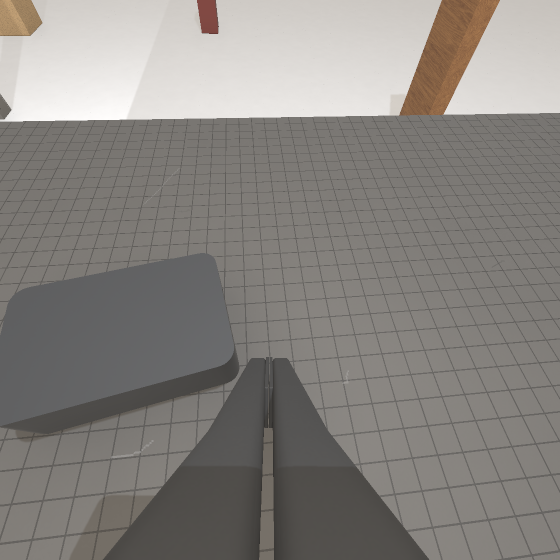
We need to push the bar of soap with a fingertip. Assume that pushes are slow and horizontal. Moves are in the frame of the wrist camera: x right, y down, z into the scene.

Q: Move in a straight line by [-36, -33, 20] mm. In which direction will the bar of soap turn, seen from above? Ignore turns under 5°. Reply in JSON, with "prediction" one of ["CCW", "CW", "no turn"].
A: {"prediction": "CCW"}

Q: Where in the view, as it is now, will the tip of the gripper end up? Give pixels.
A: [199, 293]

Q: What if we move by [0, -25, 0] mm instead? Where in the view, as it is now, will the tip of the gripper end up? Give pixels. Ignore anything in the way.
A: [269, 313]

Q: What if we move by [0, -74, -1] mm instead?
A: [269, 199]

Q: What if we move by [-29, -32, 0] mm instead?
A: [202, 297]

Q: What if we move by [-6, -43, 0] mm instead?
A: [254, 272]

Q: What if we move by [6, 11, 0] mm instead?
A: [282, 398]

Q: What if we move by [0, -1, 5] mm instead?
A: [269, 367]
